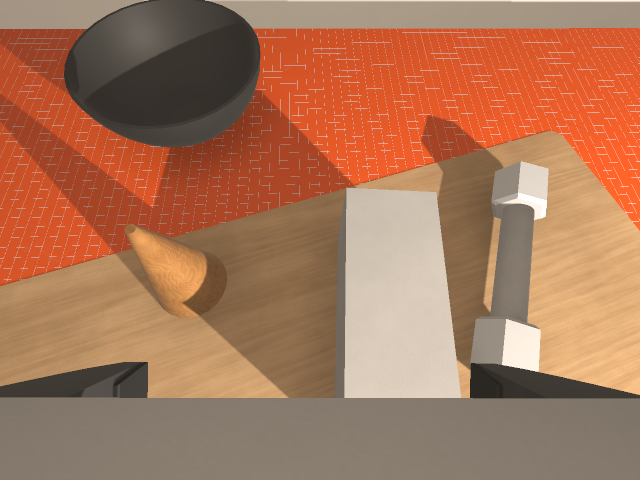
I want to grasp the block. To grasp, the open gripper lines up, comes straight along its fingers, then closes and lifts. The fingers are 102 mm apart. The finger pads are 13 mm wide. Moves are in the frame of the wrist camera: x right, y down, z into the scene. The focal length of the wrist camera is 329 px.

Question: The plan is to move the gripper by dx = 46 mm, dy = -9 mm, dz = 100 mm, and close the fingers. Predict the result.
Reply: It's held firmly, and lifts cleanly.
